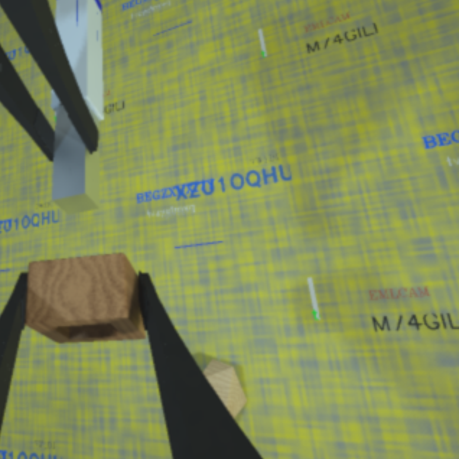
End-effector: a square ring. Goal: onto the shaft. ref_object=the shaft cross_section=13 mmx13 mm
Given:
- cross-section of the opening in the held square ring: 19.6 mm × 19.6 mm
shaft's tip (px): (76, 204)
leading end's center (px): (88, 273)
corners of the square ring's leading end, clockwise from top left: (27, 261), (124, 252), (143, 283), (59, 289)
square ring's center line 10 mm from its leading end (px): (88, 301)
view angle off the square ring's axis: 71°
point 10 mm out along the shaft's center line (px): (75, 229)
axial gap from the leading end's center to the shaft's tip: 22.9 mm
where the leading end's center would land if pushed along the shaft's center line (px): (88, 213)

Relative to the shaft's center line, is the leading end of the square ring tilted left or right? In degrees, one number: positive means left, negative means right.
0

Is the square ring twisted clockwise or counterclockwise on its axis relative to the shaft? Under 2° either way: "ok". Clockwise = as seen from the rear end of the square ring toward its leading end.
clockwise

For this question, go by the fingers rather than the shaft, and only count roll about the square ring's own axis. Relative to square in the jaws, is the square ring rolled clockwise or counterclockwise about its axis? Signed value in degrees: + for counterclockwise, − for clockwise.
17

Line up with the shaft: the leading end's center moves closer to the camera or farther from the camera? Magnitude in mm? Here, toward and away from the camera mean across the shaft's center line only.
7.8 mm closer

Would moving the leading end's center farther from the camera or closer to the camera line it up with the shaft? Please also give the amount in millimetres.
7.8 mm closer

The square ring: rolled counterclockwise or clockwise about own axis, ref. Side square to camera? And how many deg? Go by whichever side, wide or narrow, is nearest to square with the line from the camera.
16° counterclockwise
